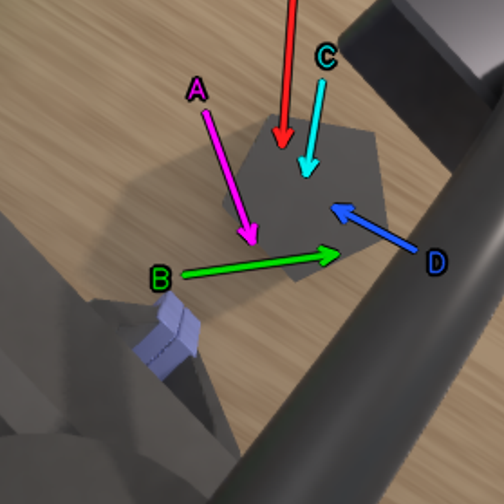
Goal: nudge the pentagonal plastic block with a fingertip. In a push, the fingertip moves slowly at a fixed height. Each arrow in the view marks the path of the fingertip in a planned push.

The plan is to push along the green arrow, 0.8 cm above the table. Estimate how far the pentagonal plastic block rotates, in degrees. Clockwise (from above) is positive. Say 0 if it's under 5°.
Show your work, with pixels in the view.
The push goes from (184, 274) to (336, 253).
In the view, it goes mostly right.
The center of mass is at (306, 191).
The push's line passes below the center of mass.
Pushing right, below the center of mass, turns it counterclockwise.
Answer: -37
